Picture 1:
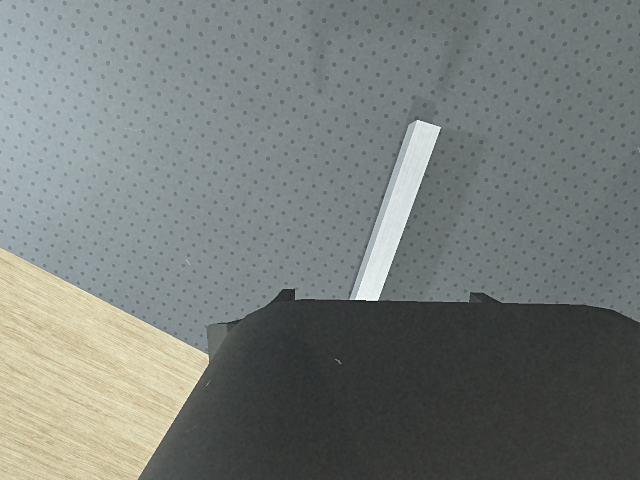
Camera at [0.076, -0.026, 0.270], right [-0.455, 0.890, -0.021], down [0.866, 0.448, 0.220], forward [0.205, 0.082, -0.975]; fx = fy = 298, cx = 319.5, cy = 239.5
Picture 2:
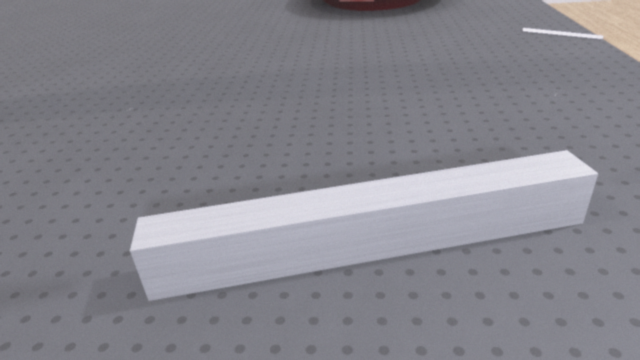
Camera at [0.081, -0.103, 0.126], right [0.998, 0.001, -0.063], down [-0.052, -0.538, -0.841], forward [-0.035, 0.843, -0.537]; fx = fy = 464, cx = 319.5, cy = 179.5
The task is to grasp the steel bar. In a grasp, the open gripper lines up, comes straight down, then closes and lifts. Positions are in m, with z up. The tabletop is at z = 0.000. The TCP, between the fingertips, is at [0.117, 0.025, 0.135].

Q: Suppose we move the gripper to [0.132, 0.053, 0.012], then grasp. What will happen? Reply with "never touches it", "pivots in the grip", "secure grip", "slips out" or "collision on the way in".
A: pivots in the grip

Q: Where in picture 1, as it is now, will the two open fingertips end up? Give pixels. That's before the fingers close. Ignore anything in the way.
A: [329, 268] and [422, 270]

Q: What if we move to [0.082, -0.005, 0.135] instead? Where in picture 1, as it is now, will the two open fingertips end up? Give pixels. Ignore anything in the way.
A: [270, 203] and [456, 206]

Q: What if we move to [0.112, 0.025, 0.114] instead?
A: [303, 273] and [456, 275]
